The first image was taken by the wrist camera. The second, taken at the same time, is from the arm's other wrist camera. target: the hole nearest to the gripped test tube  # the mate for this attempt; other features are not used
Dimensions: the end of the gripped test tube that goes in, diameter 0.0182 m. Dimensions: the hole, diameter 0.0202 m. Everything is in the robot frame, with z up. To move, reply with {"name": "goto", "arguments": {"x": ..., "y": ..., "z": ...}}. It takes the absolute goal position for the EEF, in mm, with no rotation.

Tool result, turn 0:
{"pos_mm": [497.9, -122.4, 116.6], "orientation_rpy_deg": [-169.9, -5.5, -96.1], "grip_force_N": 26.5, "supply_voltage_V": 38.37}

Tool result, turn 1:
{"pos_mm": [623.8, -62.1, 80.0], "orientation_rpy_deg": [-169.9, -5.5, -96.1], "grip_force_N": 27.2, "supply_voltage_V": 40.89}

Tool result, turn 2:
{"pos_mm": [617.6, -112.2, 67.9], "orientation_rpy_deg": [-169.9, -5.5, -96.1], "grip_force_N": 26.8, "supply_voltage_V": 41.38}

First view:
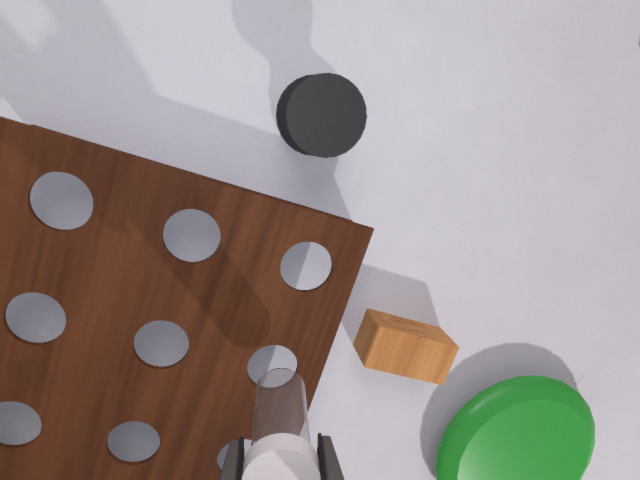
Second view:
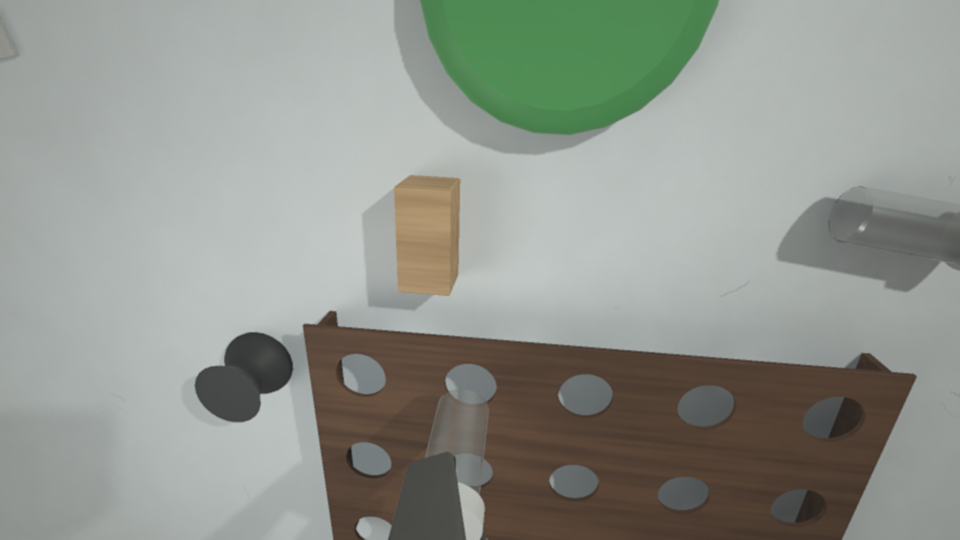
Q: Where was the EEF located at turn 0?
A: [497.9, -122.4, 116.6]
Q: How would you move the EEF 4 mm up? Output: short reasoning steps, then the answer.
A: Now at [617.6, -112.2, 67.9]
Move by [0.0, 0.0, 4.0]
x: 617.6 + 0.0 = 617.6
y: -112.2 + 0.0 = -112.2
z: 67.9 + 4.0 = 71.9
So: {"name": "goto", "arguments": {"x": 617.6, "y": -112.2, "z": 71.9}}
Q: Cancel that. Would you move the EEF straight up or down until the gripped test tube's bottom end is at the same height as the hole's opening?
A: {"name": "goto", "arguments": {"x": 617.6, "y": -112.2, "z": 53.5}}
